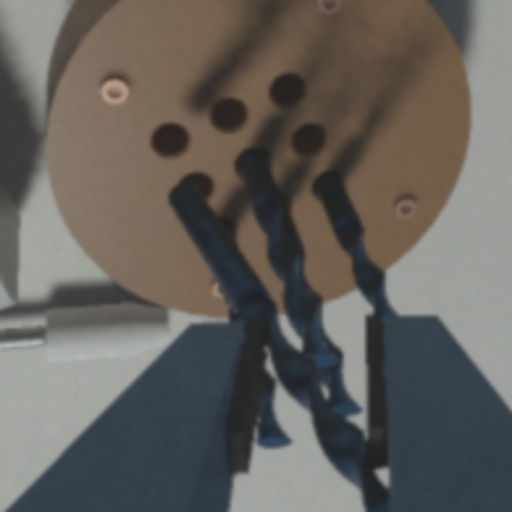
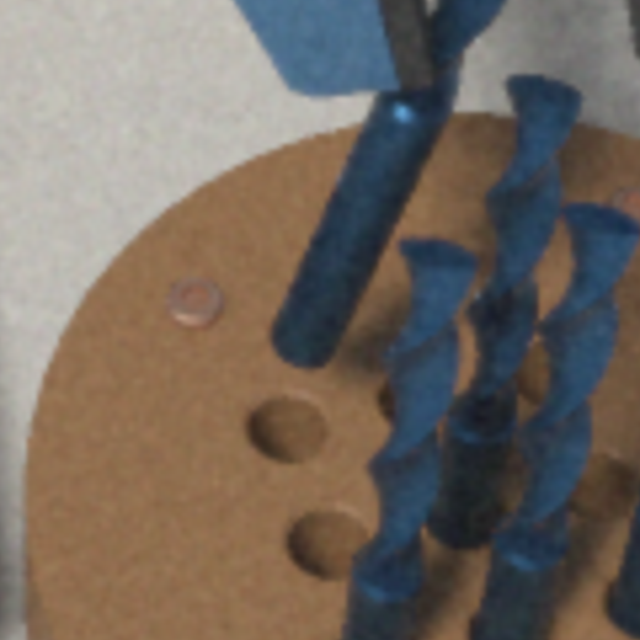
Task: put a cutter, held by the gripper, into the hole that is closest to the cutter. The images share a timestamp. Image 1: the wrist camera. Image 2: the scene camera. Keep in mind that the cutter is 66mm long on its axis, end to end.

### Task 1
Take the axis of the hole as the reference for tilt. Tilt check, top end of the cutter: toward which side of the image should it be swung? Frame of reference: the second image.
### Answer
Left

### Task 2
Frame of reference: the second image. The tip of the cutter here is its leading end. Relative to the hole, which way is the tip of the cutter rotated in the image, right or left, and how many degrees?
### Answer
Left, 11 degrees

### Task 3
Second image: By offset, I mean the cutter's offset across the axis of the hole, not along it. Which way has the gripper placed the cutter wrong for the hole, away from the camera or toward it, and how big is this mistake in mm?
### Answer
Toward the camera, 2 mm.

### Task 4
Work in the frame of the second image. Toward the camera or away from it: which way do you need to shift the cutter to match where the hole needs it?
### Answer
Away
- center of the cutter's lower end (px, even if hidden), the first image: (182, 194)
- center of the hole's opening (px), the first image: (170, 140)
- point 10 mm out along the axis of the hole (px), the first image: (177, 171)
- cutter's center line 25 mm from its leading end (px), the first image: (241, 285)
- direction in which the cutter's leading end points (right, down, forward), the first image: [-0.47, -0.48, 0.74]
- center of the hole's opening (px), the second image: (288, 425)
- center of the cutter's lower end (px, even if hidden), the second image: (301, 344)
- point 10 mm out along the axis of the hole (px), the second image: (296, 351)
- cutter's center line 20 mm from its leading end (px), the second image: (378, 180)
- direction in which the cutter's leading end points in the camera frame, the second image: [-0.15, 0.61, 0.78]
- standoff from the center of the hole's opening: 14 mm
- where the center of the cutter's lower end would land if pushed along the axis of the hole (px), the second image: (290, 447)
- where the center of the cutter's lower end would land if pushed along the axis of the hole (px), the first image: (173, 150)

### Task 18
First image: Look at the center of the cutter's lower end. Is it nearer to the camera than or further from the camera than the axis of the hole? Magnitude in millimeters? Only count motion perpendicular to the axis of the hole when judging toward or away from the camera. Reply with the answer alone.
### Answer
further, 2 mm
